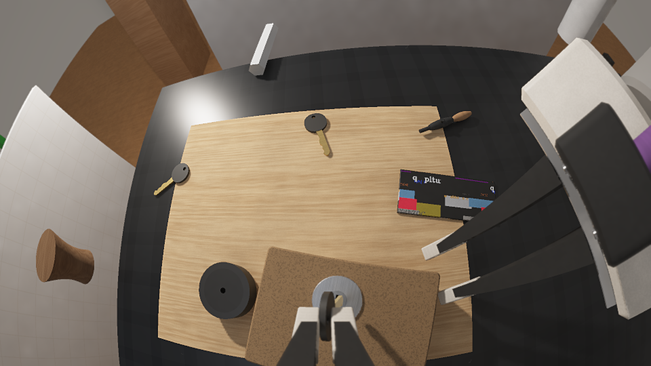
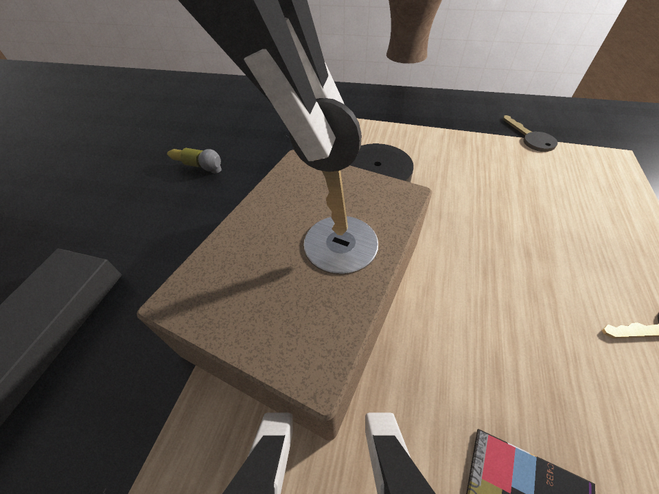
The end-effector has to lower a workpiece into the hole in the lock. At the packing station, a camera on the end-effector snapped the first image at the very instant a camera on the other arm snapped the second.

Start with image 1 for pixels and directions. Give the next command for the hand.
Swing the workpiece's back end 6 degrees right and 9 degrees up in the image, pivoting on its tip. Twist it 10 degrees clockwise, as seen from its back end. Shift the workpiece 3.2 mm left and 0.6 mm down in the image. Then slide it straight in.

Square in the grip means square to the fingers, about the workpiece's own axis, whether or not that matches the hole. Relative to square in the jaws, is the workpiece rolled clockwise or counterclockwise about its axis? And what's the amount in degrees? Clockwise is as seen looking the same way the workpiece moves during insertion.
1 degree counterclockwise
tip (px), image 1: x=341, y=300
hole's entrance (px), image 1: x=337, y=300
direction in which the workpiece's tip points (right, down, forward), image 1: [0.21, 0.25, 0.94]
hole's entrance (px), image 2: x=340, y=241
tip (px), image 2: x=340, y=233
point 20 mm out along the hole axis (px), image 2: x=341, y=208
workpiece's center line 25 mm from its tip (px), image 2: x=331, y=179
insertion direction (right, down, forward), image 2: [0.03, 0.62, 0.78]
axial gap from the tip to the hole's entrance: 9.0 mm
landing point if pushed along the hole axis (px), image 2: x=340, y=247
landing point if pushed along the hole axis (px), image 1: x=342, y=299

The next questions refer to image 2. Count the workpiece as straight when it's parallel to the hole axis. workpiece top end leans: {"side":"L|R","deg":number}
{"side":"L","deg":7}

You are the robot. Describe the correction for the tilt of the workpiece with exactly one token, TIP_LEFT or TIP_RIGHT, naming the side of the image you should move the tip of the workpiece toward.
TIP_LEFT
